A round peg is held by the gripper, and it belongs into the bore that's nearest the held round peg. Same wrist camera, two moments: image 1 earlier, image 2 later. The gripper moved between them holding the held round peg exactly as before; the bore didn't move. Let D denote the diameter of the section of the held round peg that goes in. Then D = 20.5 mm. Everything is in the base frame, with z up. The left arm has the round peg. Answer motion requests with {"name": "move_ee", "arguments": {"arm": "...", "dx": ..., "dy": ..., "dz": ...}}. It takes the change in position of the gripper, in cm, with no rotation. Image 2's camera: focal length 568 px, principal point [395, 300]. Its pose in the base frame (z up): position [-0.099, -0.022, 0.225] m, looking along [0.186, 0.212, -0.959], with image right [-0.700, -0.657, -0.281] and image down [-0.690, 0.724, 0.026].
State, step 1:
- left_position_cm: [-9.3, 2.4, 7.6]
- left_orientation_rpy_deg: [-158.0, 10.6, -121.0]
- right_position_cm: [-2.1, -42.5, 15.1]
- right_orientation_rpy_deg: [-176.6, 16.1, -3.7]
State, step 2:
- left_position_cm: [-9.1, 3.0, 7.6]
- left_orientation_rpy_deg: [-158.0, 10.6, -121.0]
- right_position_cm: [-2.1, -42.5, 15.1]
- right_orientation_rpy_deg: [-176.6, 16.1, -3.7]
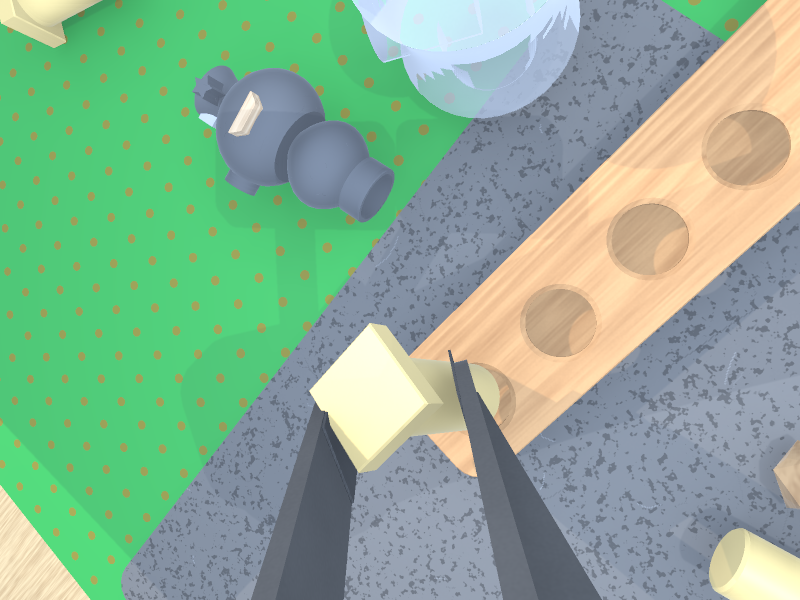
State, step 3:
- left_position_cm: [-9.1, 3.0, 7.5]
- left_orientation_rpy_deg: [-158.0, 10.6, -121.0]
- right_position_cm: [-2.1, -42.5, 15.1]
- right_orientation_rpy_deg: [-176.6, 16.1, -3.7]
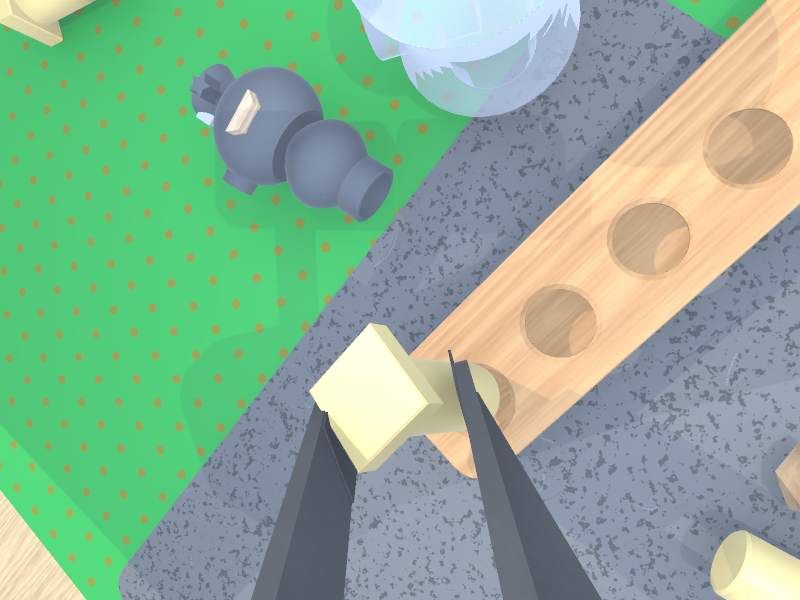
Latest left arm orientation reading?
[-158.0, 10.6, -121.0]
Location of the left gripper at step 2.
[-9.1, 3.0, 7.6]
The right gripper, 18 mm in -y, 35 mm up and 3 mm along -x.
{"name": "move_ee", "arguments": {"arm": "right", "dx": -0.3, "dy": -1.8, "dz": 3.5}}
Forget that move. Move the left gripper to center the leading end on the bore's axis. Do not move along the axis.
{"name": "move_ee", "arguments": {"arm": "left", "dx": -0.3, "dy": 0.1, "dz": 0.0}}
